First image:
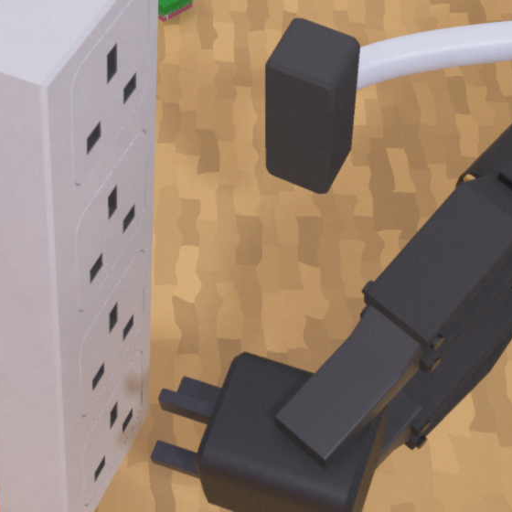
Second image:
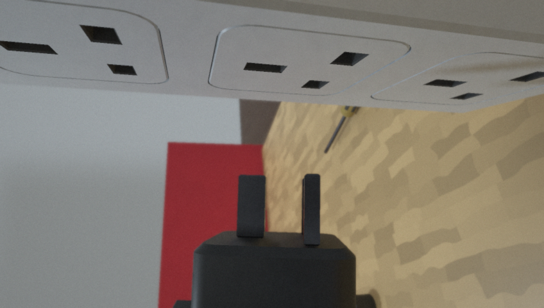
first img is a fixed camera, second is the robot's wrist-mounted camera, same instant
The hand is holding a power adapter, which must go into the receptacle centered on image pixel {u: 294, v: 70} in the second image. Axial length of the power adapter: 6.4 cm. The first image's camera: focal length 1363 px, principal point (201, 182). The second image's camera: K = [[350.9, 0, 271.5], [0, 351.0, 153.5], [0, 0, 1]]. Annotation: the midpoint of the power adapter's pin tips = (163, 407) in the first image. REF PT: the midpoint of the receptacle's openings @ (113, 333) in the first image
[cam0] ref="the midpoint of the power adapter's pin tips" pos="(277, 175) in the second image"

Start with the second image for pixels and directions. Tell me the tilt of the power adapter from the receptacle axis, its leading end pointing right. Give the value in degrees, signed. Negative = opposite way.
+1
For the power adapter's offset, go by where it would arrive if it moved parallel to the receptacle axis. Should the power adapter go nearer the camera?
Yes
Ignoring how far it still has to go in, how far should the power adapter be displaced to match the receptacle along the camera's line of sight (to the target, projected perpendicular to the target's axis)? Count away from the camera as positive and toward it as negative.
-18 mm
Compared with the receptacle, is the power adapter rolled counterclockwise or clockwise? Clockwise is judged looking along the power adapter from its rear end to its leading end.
counterclockwise
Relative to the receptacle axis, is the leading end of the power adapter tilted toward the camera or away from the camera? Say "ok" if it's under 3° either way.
ok
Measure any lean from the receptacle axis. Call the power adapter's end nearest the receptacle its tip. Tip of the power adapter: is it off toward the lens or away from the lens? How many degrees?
Away from the lens, 2°
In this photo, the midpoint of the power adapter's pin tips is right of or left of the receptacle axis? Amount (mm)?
4 mm left
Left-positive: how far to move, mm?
-4 mm
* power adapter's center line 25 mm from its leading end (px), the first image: (241, 432)
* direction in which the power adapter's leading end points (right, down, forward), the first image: [-0.93, -0.27, 0.25]
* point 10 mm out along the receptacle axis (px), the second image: (294, 110)
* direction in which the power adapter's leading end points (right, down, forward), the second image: [0.02, -0.99, 0.11]
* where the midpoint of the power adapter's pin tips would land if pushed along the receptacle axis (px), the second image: (278, 89)
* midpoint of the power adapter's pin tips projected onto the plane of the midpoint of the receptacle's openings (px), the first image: (86, 378)
